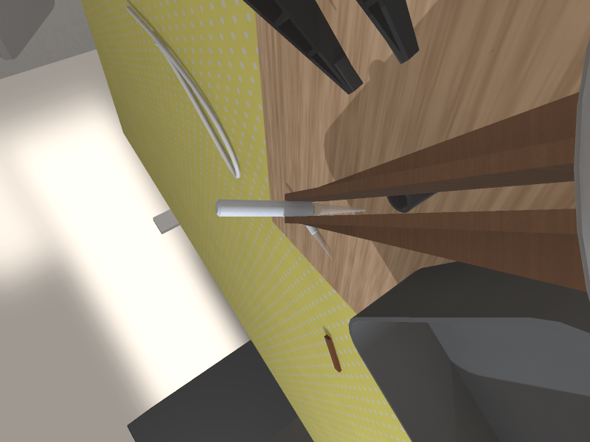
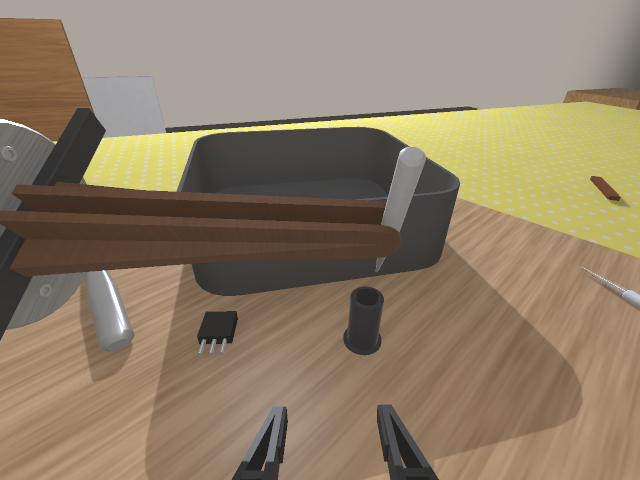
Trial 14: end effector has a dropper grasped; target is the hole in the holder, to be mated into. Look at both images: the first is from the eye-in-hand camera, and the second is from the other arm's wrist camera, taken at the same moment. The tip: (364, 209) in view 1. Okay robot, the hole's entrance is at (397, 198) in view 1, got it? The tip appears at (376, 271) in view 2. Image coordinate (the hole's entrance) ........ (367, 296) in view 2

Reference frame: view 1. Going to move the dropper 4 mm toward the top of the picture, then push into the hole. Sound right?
Not yet. That move goes the wrong way. Swing the dropper's back end 26° toward the bottom of the picture and 10° to the far side, pivoting on its tip. Shift the dropper 4 mm toward the bottom of the picture. Then slide it straight in.
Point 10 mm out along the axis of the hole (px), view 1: (382, 208)
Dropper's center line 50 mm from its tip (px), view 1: (261, 208)
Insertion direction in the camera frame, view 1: [0.80, -0.47, 0.37]
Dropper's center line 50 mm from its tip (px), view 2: (399, 199)
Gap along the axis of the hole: 17 mm
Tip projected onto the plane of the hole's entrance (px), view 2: (372, 301)
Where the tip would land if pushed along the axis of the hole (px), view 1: (392, 193)
